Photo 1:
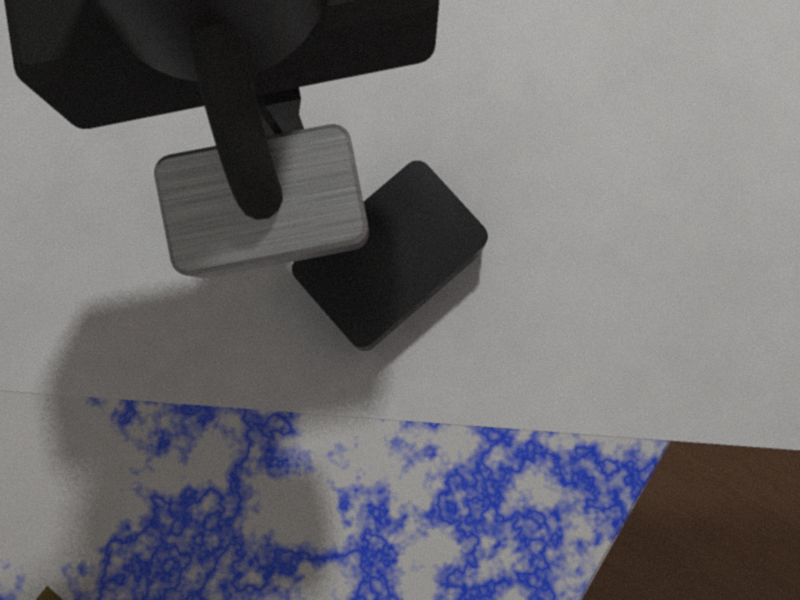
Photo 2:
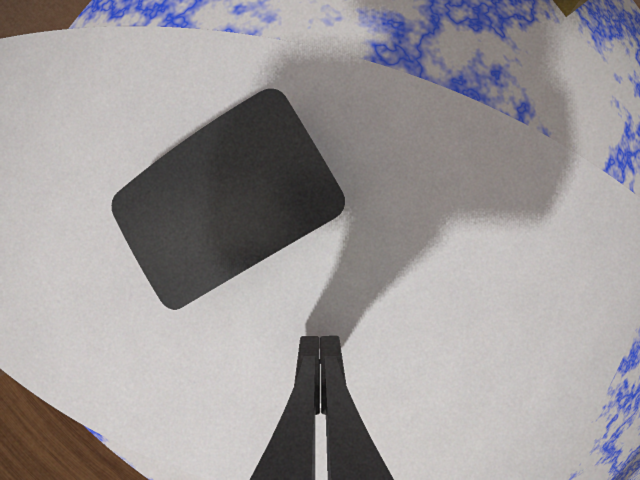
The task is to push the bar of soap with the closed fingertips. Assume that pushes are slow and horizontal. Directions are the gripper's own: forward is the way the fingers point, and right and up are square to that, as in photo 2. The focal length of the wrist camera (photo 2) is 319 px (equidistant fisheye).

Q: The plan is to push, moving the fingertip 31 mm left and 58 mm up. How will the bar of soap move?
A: It slides along with almost no turn.
